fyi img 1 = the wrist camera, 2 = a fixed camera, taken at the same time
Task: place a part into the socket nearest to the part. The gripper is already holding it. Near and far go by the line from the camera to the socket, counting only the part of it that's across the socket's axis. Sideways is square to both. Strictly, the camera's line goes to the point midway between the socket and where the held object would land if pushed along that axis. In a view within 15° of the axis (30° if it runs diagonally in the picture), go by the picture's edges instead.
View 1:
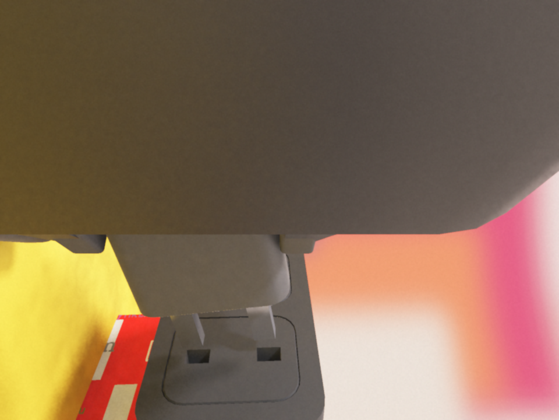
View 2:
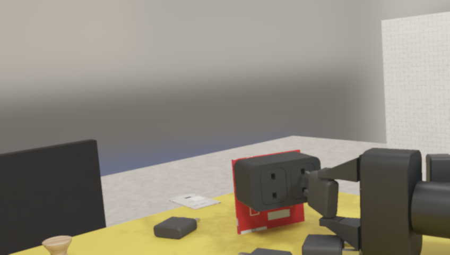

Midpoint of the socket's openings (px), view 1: (233, 355)
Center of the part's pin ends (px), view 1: (229, 338)
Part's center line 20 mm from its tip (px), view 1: (214, 289)
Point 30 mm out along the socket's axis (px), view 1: (226, 281)
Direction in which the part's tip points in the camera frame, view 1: [0.14, 0.85, 0.51]
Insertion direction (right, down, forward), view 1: [0.00, 0.85, 0.52]
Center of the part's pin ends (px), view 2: (305, 182)
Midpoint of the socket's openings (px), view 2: (303, 181)
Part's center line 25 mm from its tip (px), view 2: (316, 190)
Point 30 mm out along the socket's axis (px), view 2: (317, 186)
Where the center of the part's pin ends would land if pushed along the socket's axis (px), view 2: (302, 181)
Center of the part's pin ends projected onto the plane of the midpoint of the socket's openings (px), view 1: (230, 352)

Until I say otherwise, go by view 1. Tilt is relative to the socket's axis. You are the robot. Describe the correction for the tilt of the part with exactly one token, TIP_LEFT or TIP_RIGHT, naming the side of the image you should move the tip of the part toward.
TIP_LEFT

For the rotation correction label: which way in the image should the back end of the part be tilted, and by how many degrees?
Right, 8°

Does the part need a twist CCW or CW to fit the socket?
It needs a 2° twist CCW.

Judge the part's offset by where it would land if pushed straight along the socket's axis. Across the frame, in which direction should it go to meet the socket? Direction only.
right

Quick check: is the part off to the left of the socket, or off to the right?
It's off to the left.

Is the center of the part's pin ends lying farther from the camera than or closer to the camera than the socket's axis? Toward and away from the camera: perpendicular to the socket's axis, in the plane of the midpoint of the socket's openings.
Farther

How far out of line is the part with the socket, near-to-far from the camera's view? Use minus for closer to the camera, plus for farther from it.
+1.0 mm

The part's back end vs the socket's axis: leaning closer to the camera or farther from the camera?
Farther

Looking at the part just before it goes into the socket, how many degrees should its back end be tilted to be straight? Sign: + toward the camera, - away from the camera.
+2°
